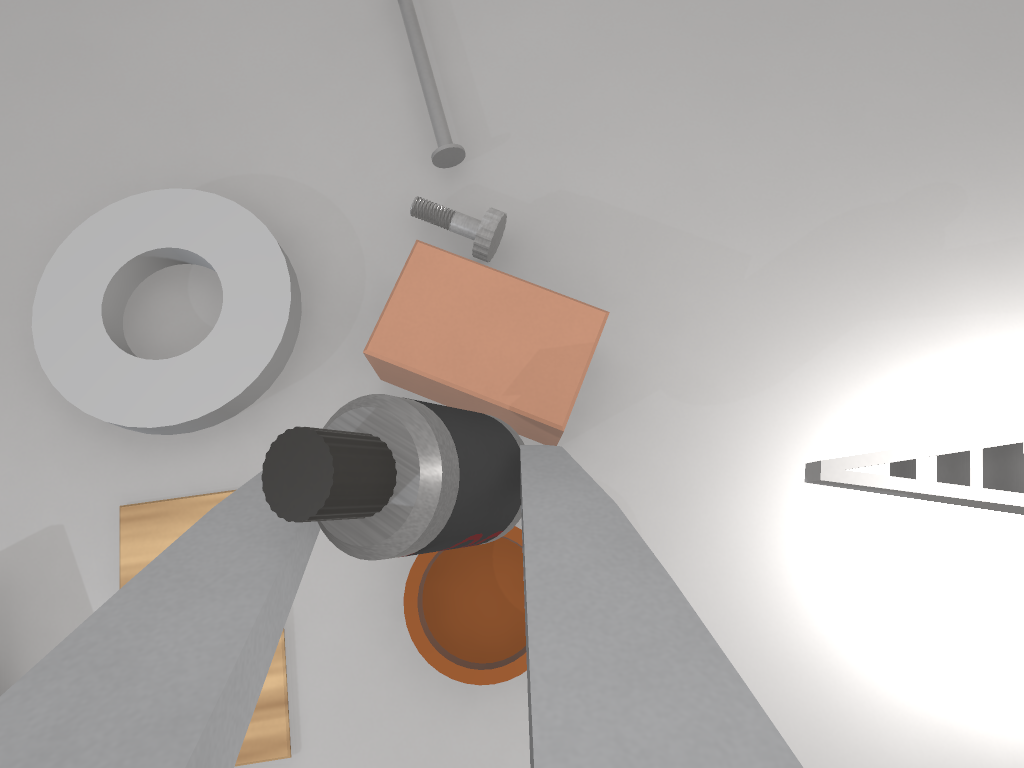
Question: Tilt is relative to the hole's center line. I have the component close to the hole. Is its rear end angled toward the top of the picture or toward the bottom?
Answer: Bottom

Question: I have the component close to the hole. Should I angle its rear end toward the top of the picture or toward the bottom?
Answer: Top

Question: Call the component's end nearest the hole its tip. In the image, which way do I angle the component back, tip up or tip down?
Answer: Tip down

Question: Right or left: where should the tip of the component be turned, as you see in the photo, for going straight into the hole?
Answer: left

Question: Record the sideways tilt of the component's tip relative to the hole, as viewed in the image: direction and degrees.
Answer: Right, 27°

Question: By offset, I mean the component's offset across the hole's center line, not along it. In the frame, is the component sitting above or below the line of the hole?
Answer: Above
